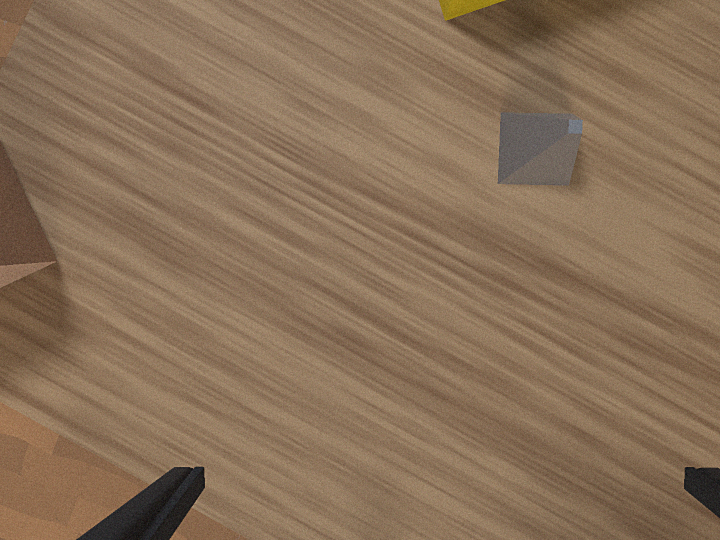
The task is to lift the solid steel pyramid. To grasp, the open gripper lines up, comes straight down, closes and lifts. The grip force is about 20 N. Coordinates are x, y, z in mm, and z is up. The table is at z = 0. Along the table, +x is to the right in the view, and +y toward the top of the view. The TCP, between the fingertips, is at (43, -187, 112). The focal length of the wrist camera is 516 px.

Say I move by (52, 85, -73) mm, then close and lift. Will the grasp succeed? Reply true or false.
true

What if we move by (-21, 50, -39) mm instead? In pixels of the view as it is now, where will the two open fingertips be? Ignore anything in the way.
(173, 232) and (525, 226)

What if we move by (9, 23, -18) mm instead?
(267, 349) and (681, 346)

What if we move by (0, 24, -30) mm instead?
(241, 333) and (617, 330)

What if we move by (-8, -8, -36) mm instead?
(219, 444) and (570, 444)

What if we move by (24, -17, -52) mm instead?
(341, 451) and (660, 451)

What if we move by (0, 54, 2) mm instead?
(196, 210) and (701, 202)
